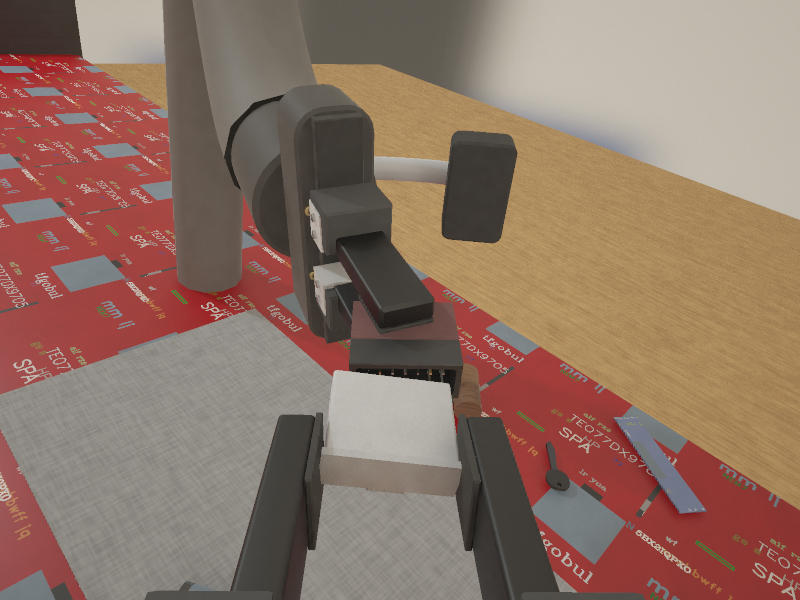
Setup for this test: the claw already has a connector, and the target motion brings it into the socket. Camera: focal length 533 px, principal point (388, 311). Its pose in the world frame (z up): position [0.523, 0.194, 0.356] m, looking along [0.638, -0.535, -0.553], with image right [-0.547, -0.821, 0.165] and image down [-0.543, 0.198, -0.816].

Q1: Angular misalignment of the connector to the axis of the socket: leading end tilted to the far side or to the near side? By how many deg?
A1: 0 degrees

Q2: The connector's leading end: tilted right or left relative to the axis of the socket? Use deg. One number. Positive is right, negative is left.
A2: 0

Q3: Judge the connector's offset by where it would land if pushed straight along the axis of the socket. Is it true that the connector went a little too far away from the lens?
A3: No

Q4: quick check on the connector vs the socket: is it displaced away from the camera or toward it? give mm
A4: toward the camera, 18 mm

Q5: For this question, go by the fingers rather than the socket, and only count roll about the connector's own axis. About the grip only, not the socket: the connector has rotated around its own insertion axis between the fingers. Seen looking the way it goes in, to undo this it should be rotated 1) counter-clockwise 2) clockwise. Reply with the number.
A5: 1

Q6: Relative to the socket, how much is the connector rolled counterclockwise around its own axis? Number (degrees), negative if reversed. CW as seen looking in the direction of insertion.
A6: -8

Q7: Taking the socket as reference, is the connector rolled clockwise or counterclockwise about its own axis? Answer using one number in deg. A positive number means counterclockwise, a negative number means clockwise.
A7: -8

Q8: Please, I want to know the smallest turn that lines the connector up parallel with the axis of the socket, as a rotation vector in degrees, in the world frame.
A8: [0, 0, 0]

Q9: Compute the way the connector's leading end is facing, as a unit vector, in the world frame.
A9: [0.84, -0.54, 0.06]
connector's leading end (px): (389, 389)
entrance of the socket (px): (405, 381)
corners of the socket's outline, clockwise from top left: (355, 368), (456, 369), (453, 394), (355, 393)
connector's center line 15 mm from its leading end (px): (389, 432)
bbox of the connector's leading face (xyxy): [330, 368, 450, 409]
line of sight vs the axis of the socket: 45 degrees
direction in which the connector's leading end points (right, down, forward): [0.00, -0.61, 0.79]
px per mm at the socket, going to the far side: 2.2
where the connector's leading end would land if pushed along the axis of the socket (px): (389, 341)
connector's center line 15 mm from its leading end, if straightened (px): (390, 432)
